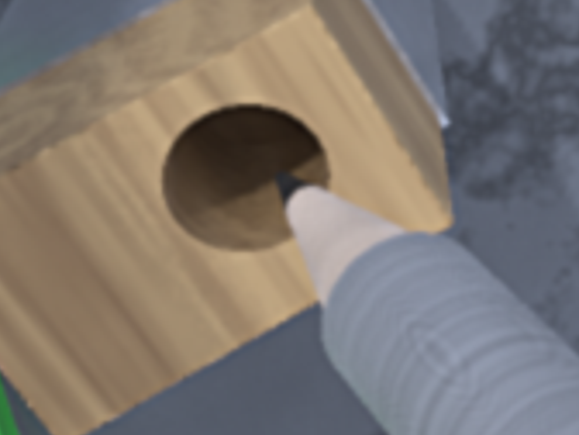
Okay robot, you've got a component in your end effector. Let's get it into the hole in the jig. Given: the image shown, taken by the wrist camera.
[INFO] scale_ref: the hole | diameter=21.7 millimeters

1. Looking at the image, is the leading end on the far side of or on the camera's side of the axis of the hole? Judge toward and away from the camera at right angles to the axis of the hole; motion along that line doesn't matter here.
Camera's side
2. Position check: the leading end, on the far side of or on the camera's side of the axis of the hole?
Camera's side
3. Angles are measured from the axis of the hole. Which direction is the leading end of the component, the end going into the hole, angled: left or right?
left
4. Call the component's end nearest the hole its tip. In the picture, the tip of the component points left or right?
left
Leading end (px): (281,178)
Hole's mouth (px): (246,178)
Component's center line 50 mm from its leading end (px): (422,329)
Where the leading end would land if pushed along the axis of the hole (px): (283,156)
